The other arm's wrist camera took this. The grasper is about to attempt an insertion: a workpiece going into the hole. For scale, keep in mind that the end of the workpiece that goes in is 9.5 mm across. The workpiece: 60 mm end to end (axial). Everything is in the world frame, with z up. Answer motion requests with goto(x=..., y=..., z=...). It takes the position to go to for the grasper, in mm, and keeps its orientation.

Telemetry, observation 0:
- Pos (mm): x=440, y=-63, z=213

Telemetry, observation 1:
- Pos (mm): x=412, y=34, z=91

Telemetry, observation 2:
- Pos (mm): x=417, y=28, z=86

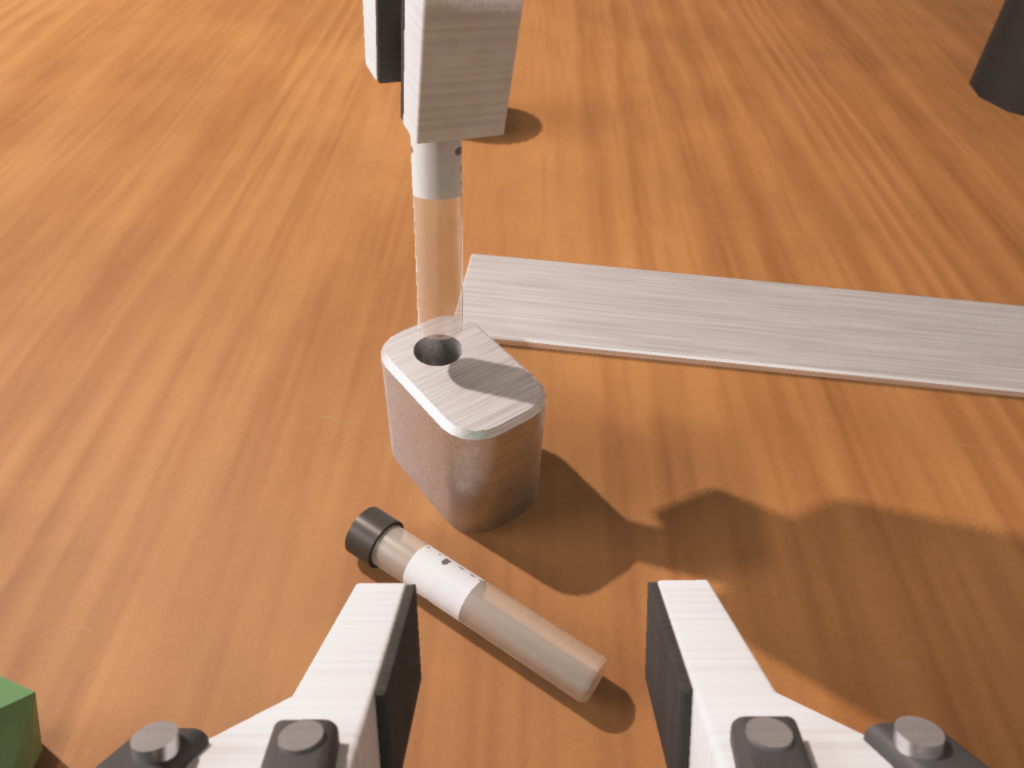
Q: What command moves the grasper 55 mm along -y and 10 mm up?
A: goto(x=417, y=-27, z=96)

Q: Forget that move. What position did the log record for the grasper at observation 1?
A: x=412, y=34, z=91

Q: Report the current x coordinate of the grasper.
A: 417 mm
